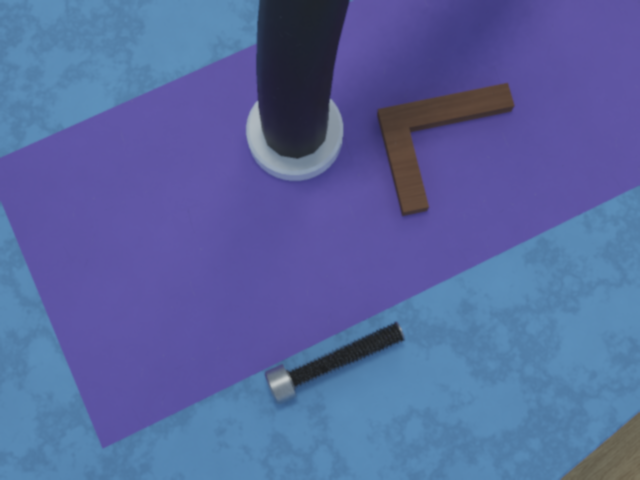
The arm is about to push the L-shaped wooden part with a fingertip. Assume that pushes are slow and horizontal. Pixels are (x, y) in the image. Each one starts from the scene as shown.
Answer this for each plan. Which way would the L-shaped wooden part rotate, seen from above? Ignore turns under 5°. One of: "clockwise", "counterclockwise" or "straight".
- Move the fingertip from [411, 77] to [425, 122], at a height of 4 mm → straight
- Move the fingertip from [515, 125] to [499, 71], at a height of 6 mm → counterclockwise
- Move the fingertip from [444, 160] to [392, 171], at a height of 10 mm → clockwise
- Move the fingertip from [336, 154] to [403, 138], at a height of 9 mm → straight
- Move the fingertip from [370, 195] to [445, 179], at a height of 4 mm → counterclockwise
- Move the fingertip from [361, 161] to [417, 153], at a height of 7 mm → counterclockwise
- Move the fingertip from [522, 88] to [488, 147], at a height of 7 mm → clockwise
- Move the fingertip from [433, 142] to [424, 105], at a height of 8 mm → straight
